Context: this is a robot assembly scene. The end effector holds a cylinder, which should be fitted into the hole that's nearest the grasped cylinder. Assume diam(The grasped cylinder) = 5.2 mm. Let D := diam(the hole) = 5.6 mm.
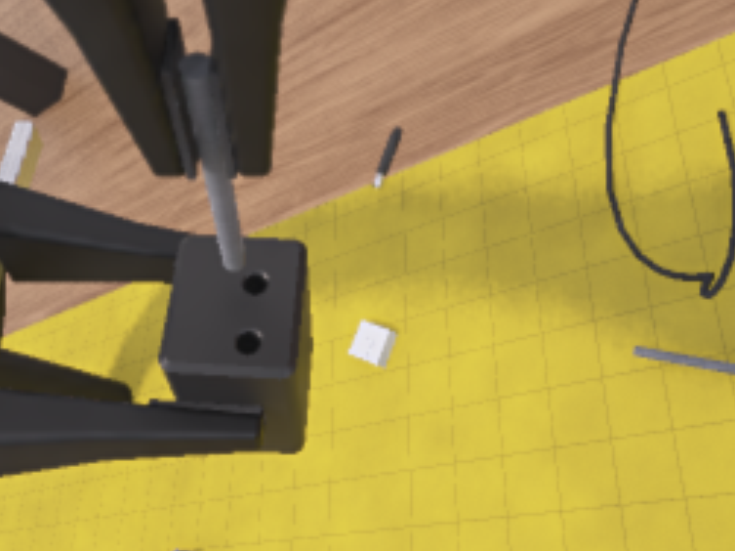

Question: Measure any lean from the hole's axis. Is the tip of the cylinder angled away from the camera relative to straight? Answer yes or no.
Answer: yes
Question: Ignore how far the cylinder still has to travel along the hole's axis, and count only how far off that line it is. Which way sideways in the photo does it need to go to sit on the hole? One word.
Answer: right
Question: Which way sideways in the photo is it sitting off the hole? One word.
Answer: left
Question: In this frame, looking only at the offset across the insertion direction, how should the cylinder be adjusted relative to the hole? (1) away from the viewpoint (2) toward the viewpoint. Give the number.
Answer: 2
